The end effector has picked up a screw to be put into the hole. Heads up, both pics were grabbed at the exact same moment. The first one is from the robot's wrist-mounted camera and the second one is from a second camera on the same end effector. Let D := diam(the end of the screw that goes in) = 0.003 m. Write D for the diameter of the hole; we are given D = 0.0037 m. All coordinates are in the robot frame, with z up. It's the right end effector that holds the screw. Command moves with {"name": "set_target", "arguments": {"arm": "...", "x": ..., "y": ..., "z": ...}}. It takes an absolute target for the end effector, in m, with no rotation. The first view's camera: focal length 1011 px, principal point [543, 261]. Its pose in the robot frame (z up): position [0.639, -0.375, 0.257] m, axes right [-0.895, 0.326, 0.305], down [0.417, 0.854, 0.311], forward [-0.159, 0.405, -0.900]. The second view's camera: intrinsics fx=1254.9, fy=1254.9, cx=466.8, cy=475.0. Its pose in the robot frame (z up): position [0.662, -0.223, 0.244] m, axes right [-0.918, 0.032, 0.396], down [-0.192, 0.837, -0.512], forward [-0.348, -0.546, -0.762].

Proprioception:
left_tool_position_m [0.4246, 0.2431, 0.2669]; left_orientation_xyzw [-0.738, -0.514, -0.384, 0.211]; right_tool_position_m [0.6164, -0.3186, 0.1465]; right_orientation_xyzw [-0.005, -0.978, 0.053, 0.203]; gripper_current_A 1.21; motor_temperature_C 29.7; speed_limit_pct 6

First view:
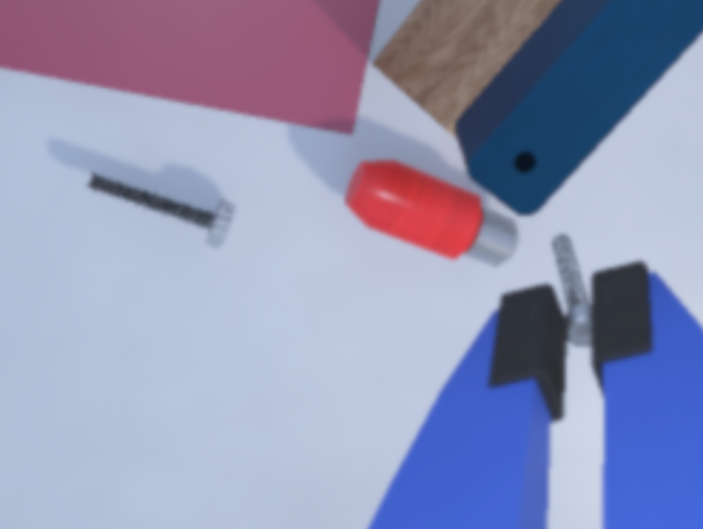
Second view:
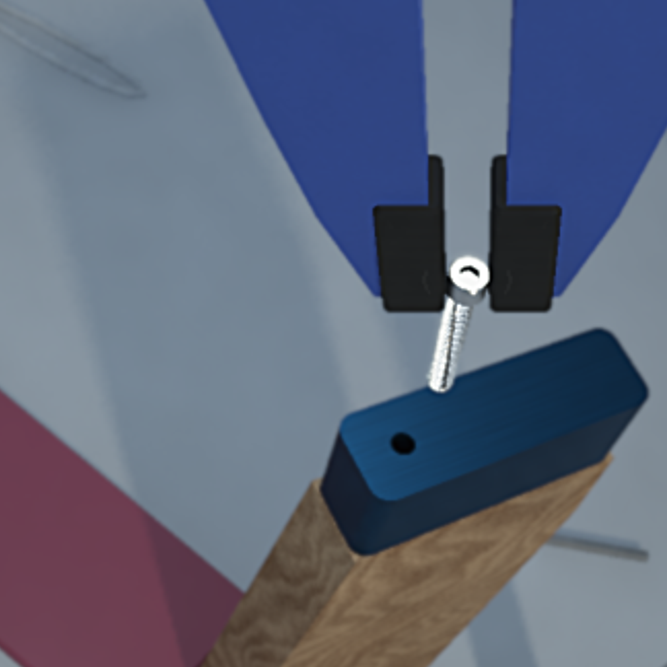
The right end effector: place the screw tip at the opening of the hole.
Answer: {"name": "set_target", "arguments": {"arm": "right", "x": 0.6129, "y": -0.3242, "z": 0.1245}}
